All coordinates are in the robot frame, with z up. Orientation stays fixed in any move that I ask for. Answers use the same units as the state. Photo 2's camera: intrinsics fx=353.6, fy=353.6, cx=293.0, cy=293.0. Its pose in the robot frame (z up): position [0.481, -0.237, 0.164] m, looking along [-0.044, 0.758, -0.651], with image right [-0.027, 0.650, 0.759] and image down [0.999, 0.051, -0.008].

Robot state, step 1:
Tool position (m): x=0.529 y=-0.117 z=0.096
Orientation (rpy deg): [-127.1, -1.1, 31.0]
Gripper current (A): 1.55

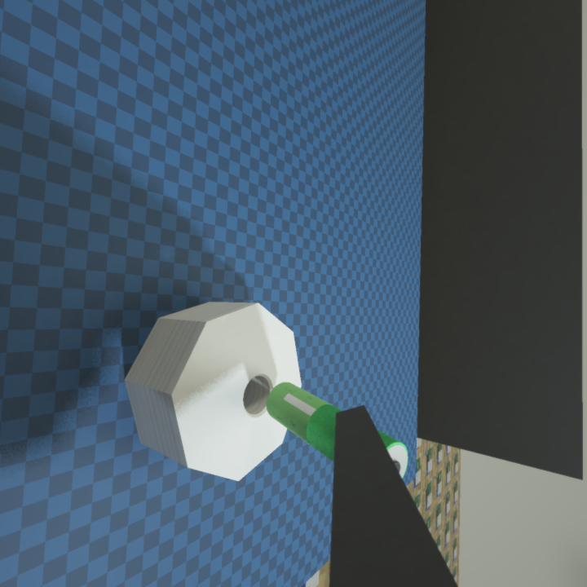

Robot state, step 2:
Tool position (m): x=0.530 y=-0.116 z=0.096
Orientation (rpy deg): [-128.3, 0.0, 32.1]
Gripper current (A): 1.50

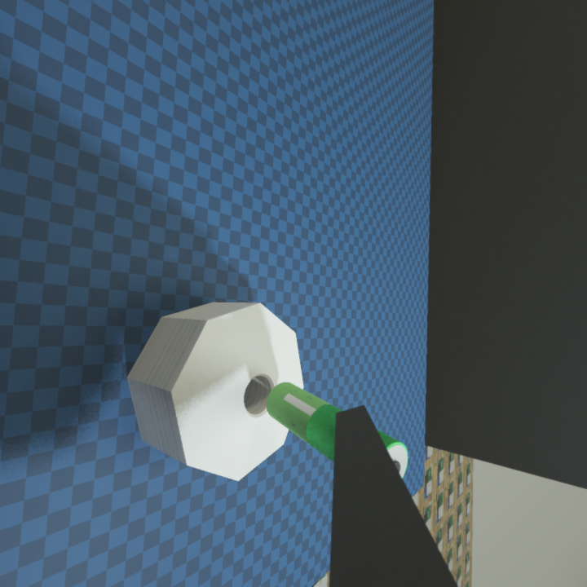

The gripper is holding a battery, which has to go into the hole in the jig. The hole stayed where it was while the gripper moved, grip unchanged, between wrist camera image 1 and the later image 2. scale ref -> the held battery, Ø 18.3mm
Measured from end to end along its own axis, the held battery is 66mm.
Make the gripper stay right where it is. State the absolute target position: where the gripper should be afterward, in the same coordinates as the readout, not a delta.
x=0.530 y=-0.116 z=0.096
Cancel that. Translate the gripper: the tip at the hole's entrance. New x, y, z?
x=0.529 y=-0.121 z=0.085
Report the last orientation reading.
[-128.3, 0.0, 32.1]
